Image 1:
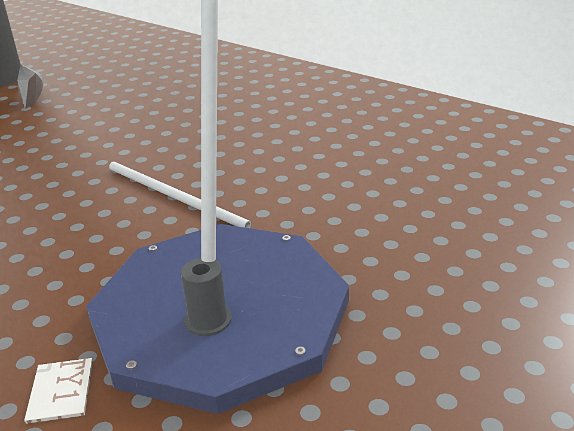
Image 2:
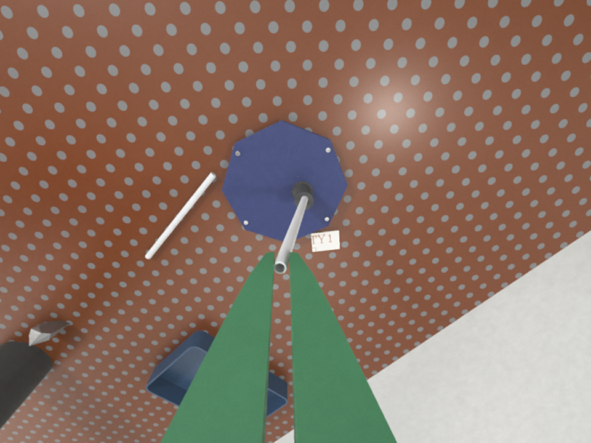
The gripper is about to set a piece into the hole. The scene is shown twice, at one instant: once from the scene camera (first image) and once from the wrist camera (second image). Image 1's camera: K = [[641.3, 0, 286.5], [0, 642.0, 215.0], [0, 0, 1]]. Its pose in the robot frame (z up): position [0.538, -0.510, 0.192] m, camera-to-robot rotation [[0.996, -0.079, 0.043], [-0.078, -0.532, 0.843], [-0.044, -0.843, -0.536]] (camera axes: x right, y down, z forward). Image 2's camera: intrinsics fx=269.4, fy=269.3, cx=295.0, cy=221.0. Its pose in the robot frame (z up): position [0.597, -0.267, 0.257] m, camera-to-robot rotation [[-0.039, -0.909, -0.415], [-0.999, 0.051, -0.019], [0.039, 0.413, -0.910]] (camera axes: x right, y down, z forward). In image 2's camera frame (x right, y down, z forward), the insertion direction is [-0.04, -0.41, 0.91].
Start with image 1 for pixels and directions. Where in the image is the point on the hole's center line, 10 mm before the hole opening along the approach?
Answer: (198, 250)
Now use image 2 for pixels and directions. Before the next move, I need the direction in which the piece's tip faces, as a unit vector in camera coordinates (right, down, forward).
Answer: [0.12, -0.32, 0.94]
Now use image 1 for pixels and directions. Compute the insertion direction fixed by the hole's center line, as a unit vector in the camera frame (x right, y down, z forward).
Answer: [0.04, 0.84, 0.54]
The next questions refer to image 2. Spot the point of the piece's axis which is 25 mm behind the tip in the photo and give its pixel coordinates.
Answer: (301, 206)
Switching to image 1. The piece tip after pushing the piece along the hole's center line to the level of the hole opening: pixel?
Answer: (209, 268)
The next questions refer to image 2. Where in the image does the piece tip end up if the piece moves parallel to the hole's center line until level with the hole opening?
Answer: (304, 197)
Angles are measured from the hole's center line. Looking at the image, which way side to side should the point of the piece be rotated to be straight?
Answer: Left
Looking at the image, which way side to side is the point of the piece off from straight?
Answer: Right
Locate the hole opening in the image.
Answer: (304, 201)
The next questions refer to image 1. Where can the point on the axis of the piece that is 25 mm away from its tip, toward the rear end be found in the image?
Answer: (208, 206)
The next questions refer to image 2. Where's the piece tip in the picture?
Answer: (304, 199)
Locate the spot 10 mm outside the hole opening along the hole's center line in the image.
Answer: (304, 205)
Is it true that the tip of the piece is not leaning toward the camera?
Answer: Yes
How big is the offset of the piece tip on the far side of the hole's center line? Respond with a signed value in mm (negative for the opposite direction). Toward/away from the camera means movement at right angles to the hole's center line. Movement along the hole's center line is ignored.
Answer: -3.9
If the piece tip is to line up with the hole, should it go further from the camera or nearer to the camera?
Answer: Further
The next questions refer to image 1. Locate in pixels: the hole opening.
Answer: (200, 269)
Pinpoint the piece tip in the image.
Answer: (208, 258)
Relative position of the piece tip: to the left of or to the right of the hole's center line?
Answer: Right
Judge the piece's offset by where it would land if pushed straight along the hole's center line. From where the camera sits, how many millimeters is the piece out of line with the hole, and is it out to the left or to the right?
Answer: 3.9 mm, to the right
